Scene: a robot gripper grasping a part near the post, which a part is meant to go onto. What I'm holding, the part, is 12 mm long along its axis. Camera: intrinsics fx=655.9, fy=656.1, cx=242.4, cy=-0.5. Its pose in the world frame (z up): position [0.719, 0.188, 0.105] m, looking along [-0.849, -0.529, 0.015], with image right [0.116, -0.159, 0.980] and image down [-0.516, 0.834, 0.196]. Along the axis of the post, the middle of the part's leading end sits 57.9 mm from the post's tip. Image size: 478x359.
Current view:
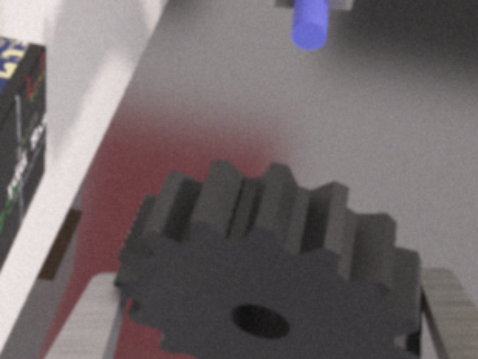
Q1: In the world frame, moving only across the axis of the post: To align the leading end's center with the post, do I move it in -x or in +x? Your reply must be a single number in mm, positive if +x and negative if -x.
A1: 7.0
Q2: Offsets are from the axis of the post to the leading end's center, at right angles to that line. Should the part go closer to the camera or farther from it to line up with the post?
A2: Closer
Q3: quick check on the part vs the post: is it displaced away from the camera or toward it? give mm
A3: away from the camera, 6.9 mm
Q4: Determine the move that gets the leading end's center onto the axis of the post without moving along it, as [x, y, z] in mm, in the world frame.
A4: [7.0, -2.8, 2.8]
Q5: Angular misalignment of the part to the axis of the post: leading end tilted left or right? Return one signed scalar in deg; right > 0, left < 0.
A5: 7
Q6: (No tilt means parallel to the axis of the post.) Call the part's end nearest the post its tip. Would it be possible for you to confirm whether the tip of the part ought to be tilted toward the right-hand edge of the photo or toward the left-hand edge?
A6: It ought to be tilted toward the left-hand edge.
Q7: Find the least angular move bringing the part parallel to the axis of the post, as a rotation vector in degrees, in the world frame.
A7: [7, -3, -2]
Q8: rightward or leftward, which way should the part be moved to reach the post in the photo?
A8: rightward
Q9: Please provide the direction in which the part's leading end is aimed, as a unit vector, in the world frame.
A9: [-0.34, -0.93, 0.14]
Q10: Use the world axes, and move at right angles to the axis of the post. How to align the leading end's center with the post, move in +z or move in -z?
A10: +z
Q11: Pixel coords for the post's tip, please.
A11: [309, 36]
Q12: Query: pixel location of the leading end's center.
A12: [274, 258]
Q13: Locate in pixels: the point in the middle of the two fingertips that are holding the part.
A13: [271, 278]
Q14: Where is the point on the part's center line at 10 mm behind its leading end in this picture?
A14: [262, 309]
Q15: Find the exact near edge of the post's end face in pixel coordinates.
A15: [310, 22]
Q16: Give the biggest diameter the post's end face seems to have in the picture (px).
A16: 35 px
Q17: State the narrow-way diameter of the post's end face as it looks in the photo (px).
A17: 27 px
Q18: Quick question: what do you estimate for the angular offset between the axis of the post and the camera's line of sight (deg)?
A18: 39°
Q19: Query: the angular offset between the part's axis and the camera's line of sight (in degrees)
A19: 58°
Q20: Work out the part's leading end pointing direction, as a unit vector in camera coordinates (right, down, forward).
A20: [0.24, -0.57, 0.78]
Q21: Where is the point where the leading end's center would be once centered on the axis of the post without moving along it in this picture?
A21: [298, 238]
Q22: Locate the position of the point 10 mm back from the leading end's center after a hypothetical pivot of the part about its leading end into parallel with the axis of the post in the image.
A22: [270, 310]
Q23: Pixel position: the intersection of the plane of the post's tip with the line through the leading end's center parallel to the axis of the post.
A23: [291, 56]
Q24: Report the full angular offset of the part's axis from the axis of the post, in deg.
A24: 7°
